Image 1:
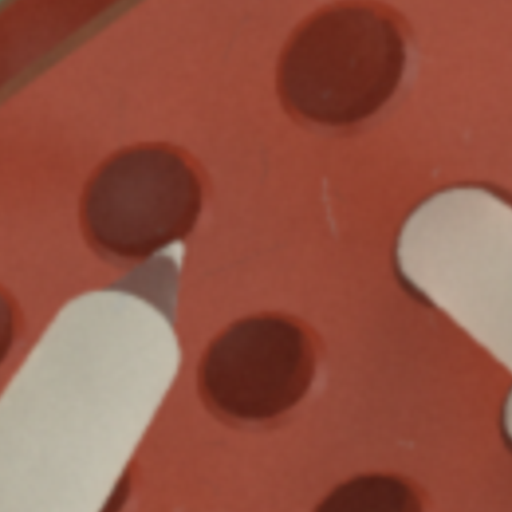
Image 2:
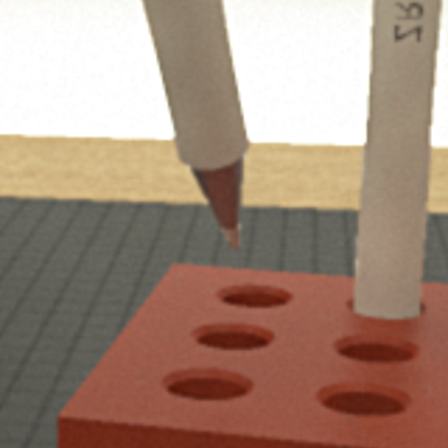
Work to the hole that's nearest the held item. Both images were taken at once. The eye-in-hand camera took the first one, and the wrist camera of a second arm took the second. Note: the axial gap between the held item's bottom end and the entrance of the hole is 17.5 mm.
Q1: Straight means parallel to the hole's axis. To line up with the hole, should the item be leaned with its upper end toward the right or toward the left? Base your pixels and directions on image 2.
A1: Its upper end should be leaned toward the right.
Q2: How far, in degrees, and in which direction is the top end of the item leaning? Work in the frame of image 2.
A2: 11° to the left
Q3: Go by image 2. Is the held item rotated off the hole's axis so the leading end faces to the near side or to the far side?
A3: far side
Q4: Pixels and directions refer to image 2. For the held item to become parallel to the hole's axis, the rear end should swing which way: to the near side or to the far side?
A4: far side
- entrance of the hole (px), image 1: (146,207)
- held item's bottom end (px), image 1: (177,247)
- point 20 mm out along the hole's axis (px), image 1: (181,255)
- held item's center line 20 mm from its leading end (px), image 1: (125,330)
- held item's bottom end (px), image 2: (235,247)
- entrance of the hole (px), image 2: (232,336)
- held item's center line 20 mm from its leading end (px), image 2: (217,164)
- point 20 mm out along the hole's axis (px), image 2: (236,234)
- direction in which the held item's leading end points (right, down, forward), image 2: [0.23, 0.72, 0.66]
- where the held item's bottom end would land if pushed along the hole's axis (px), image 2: (232,335)
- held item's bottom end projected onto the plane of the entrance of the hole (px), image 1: (146,205)
